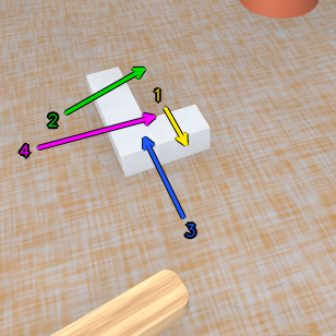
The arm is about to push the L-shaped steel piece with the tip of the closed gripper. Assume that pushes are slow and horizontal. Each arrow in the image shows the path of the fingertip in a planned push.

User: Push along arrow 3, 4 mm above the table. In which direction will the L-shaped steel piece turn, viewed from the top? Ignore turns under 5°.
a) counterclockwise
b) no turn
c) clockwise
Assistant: b
